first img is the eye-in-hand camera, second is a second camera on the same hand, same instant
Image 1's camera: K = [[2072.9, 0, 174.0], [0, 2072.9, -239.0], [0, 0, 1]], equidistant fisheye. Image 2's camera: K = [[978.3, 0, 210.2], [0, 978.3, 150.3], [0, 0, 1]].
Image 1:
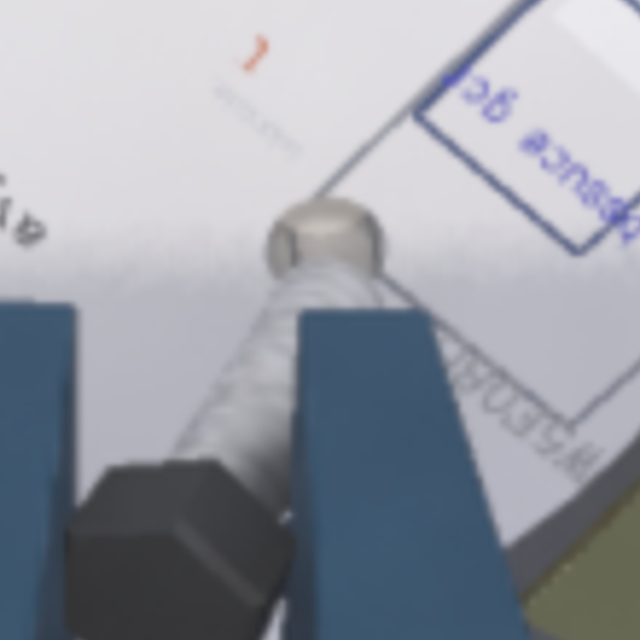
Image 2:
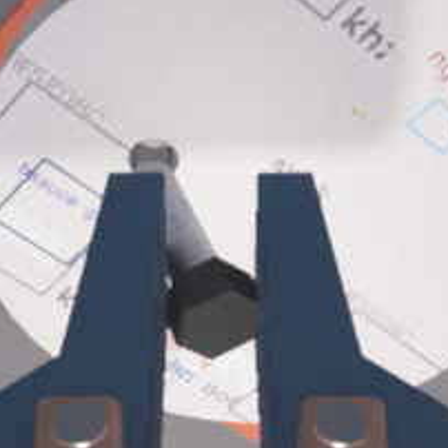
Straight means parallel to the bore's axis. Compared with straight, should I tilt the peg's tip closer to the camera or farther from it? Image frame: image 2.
Closer to the camera.

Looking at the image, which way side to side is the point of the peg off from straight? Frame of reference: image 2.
Left
